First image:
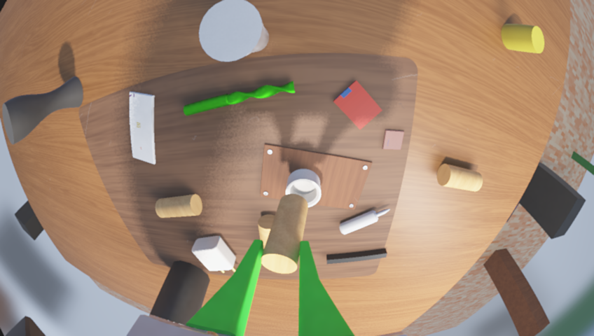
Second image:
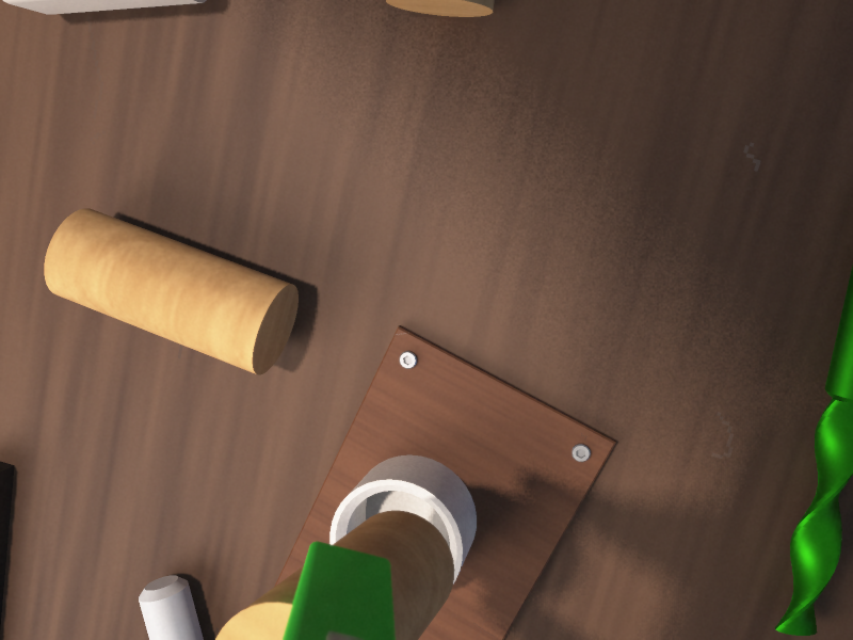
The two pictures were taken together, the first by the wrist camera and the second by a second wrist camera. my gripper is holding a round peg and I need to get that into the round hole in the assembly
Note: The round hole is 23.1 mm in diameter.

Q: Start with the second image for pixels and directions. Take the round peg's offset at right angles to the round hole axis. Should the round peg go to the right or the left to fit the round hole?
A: It should go to the left.
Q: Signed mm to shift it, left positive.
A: 6.4 mm
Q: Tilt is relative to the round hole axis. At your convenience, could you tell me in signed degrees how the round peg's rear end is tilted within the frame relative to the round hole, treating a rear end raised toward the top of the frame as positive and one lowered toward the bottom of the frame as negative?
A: +8°
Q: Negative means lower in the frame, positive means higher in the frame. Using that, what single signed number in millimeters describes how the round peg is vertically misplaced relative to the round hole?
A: +5.1 mm
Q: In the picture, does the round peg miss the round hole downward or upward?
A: It misses upward in the picture.
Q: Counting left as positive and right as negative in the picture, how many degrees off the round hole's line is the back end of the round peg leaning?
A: 2°
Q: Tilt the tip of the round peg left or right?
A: Left
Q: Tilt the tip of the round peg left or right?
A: Left
